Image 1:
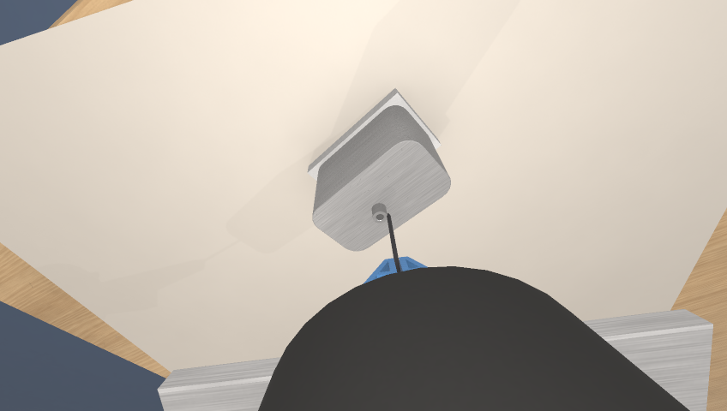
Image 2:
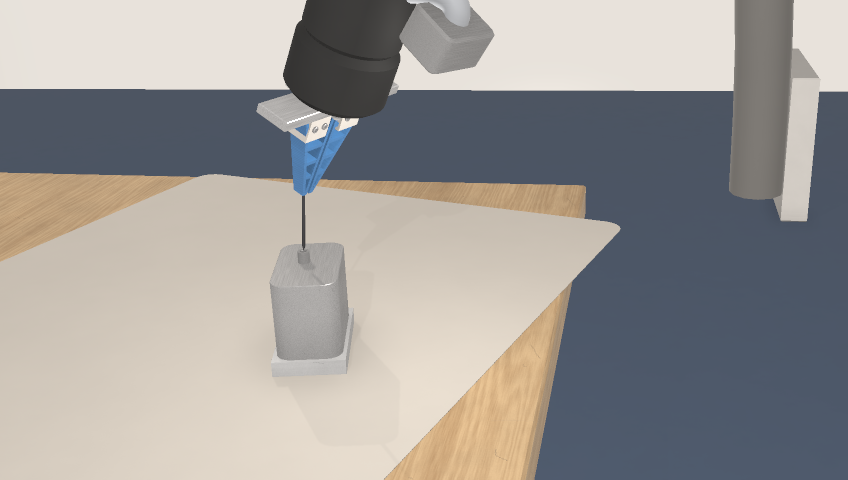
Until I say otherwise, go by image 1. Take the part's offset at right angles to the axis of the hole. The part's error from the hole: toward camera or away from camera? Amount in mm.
Toward camera, 4.1 mm.
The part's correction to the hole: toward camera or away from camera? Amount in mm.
Away from camera, 4.1 mm.
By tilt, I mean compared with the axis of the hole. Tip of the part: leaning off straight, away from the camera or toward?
Away
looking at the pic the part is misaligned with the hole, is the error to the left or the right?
to the right
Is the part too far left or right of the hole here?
right
